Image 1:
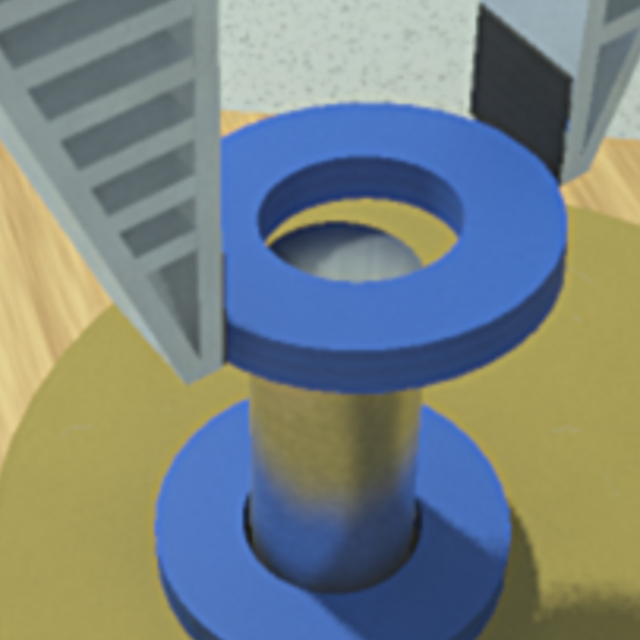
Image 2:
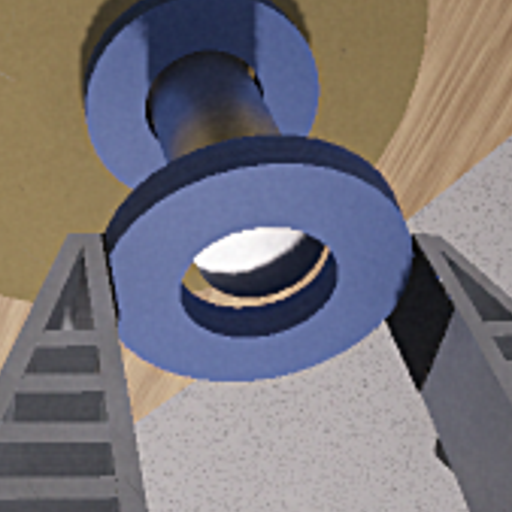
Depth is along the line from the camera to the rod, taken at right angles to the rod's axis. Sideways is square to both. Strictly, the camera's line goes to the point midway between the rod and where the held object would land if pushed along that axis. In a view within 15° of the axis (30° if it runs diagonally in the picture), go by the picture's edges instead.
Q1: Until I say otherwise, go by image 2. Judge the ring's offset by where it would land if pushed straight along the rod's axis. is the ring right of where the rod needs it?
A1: no
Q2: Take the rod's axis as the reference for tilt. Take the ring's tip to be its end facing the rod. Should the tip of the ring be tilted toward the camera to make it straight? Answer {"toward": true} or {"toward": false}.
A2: {"toward": false}
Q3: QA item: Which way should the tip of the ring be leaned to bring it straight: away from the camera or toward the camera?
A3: The tip should be leaned 6° away from the camera.
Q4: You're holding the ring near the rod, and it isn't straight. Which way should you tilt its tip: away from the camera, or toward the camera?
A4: away
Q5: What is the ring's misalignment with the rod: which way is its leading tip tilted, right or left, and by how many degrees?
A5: Right, 6 degrees
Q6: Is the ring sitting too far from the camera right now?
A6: No
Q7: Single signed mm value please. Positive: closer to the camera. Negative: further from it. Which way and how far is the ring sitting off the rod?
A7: 2
